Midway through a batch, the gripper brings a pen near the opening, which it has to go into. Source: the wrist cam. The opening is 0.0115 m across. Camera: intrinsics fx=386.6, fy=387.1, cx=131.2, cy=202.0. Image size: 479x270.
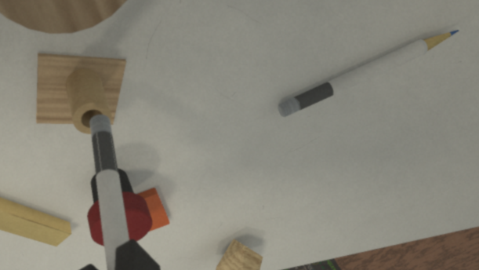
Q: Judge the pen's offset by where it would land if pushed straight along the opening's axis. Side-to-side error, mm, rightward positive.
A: 3.2 mm

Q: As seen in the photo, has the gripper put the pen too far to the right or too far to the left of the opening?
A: It has put it too far to the right.

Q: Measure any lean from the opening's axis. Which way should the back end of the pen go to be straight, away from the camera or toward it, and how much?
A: Toward the camera, 4 degrees.

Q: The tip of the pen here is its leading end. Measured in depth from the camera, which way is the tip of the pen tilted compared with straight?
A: Toward the camera

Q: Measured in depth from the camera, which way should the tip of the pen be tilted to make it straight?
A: Away from the camera

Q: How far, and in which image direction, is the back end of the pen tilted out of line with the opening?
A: 5° to the left

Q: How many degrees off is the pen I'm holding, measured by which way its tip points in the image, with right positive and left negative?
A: 5°

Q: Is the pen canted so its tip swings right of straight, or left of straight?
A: Right

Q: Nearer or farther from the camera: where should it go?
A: farther
